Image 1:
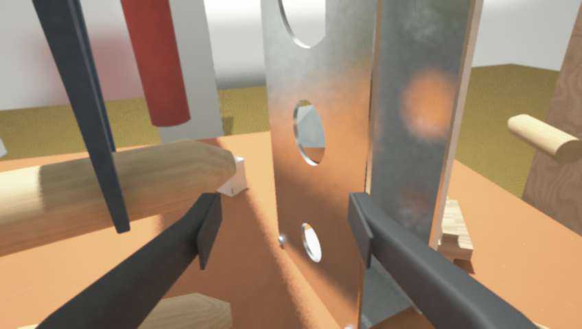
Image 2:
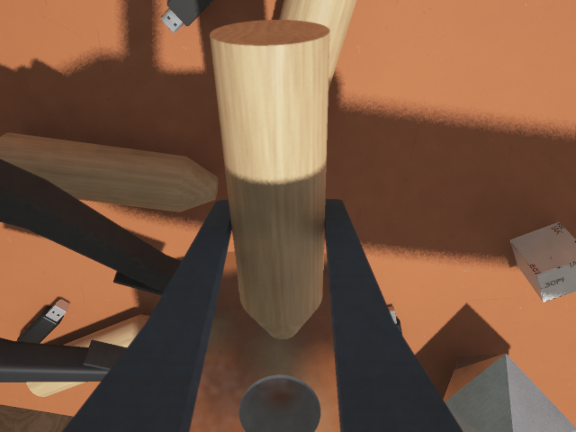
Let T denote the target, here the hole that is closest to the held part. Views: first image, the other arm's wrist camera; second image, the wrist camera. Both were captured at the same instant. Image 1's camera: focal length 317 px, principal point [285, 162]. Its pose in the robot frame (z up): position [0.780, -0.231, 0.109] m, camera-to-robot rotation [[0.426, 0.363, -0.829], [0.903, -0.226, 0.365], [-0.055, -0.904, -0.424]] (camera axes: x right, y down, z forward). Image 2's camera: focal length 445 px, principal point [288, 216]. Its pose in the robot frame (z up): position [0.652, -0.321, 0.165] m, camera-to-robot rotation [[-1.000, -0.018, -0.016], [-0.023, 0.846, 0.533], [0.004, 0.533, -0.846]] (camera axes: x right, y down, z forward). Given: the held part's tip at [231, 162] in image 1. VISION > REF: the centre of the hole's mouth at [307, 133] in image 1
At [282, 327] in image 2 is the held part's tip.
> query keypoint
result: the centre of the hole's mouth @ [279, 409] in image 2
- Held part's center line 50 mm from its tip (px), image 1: [109, 190]
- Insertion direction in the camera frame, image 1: [0.90, -0.23, 0.36]
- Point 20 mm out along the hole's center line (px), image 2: [280, 376]
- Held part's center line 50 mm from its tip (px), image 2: [277, 212]
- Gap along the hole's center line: 39.3 mm
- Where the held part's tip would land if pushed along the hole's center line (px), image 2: [281, 395]
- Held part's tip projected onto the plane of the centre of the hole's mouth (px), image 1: [307, 144]
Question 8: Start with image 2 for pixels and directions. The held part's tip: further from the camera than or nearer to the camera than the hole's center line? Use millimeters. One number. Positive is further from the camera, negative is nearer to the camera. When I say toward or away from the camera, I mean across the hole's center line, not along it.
6.3
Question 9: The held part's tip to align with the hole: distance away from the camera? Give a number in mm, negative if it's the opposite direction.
-6.3
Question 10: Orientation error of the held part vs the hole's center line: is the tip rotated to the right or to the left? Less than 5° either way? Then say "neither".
neither
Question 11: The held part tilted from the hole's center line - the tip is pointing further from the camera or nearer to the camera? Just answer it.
Further
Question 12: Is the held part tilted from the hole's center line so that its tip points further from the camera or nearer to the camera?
Further
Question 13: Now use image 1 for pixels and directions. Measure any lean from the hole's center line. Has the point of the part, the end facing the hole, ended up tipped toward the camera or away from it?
Away from it
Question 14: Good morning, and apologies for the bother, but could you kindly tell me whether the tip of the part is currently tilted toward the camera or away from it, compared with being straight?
Away
